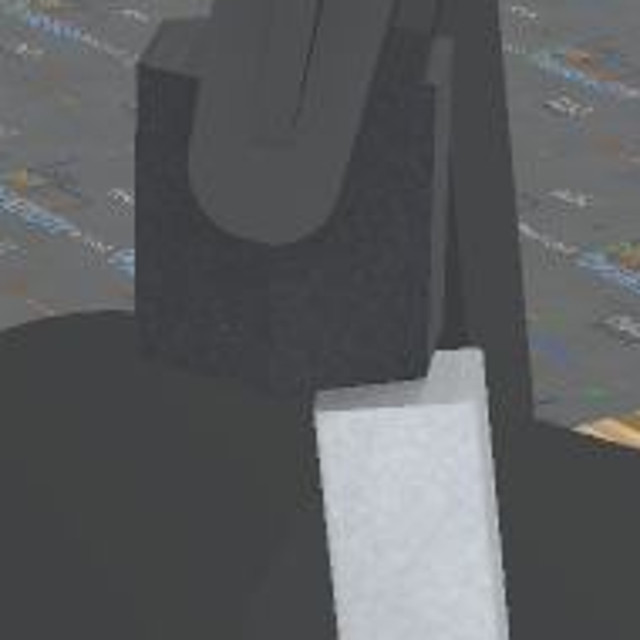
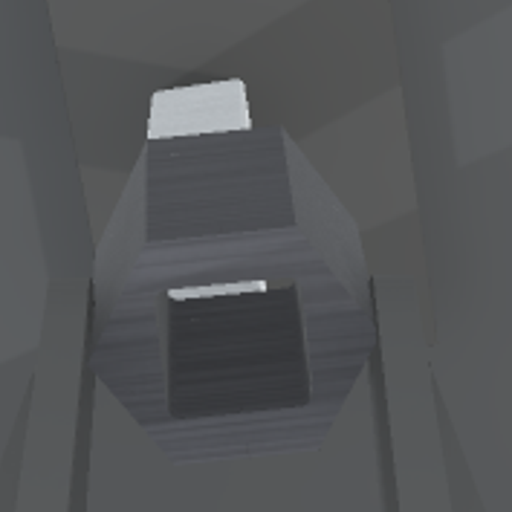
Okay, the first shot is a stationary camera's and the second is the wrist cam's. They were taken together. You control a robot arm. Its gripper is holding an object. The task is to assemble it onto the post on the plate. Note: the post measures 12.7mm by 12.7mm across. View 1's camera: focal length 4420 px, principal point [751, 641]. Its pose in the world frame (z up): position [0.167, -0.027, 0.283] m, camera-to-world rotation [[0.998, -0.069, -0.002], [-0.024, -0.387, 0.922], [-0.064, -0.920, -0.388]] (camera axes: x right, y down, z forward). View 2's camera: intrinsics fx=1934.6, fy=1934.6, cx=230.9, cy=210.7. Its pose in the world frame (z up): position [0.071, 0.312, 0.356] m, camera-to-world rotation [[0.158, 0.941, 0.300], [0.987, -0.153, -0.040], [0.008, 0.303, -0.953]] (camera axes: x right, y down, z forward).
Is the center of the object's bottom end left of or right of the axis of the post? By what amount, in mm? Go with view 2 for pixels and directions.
2.5 mm right

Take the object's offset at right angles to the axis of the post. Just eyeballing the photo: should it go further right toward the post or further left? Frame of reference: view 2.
It should go further left.

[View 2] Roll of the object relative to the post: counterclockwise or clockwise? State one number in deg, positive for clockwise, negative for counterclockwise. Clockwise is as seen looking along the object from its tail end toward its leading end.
3.1

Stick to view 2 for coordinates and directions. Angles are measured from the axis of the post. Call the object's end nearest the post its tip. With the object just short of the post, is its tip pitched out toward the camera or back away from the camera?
Out toward the camera

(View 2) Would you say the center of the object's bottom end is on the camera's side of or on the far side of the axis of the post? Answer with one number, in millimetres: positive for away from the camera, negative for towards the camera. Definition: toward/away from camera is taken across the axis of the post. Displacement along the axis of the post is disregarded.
-9.1

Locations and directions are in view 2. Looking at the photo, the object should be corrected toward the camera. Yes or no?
No
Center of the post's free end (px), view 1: [399, 379]
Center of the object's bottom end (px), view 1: [291, 343]
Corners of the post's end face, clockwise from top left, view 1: [323, 358], [482, 347], [477, 401], [312, 412]
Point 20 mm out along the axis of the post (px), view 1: [374, 133]
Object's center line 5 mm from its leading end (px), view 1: [292, 283]
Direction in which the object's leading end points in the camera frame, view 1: [-0.06, 0.92, 0.38]
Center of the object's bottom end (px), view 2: [225, 235]
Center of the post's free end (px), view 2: [201, 312]
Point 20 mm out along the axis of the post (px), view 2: [199, 388]
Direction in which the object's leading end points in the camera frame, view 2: [-0.03, -0.42, 0.91]
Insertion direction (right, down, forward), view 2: [-0.01, -0.30, 0.95]
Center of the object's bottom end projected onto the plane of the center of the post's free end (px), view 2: [225, 228]
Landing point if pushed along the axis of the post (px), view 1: [294, 370]
